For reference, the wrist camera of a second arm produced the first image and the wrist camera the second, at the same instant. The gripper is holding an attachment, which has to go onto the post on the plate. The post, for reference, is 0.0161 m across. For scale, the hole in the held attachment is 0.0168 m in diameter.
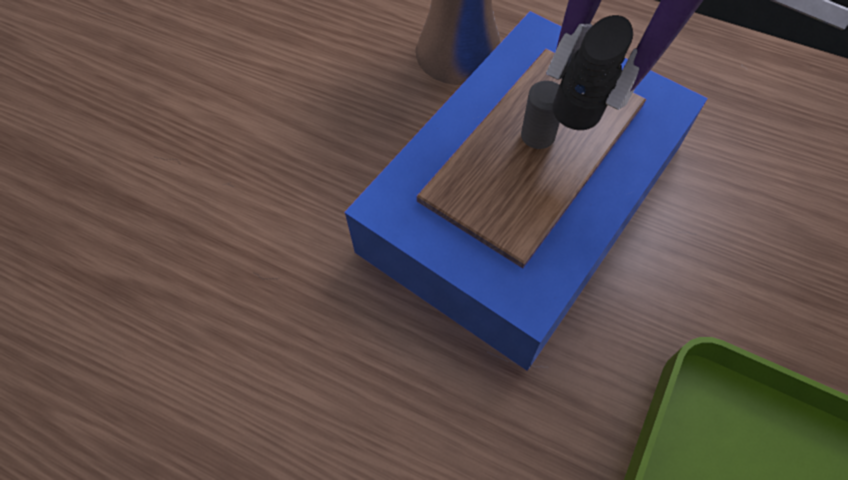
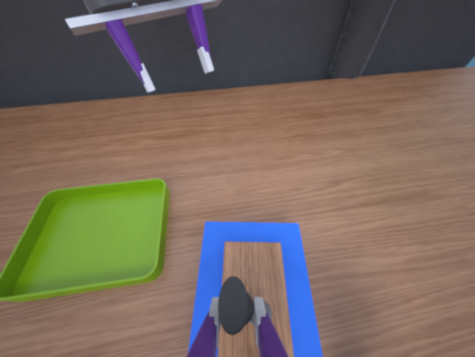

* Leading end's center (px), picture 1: (577, 109)
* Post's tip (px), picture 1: (548, 91)
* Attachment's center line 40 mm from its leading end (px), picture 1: (606, 42)
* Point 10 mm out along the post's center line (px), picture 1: (552, 75)
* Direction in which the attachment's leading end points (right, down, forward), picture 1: [-0.04, 0.41, 0.91]
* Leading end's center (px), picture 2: (238, 308)
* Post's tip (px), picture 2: (260, 312)
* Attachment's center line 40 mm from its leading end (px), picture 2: (233, 303)
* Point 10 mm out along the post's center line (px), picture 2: (262, 312)
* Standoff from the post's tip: 1.0 mm
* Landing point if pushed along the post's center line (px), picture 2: (238, 308)
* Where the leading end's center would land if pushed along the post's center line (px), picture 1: (576, 111)
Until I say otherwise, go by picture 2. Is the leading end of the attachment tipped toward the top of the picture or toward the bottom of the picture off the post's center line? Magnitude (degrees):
Down, 1°
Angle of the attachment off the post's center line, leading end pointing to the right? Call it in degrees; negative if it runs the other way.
5
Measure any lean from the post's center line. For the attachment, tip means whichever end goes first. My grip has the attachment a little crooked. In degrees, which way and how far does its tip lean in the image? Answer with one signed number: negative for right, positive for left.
-5°
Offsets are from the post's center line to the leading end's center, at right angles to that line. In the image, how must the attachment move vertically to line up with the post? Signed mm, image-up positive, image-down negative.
-2.5 mm
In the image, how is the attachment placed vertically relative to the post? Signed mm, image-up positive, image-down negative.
+2.5 mm
